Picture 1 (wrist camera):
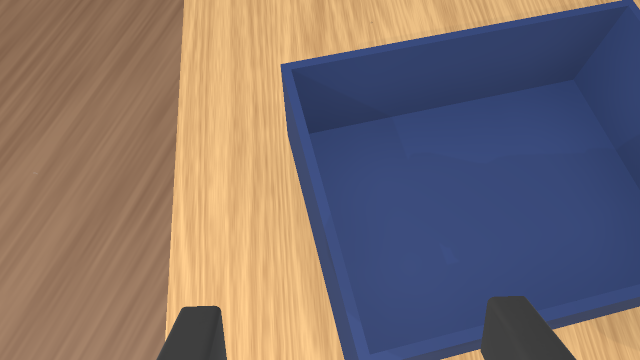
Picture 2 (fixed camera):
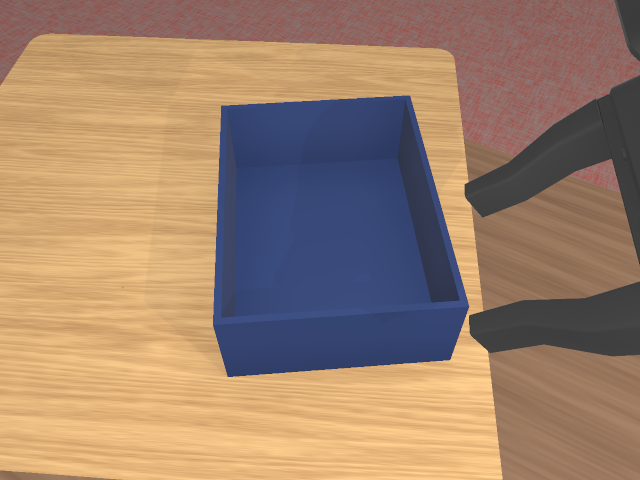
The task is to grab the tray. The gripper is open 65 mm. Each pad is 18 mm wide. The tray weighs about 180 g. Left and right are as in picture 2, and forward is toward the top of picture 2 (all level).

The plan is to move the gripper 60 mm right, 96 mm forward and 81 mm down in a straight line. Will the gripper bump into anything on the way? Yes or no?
No
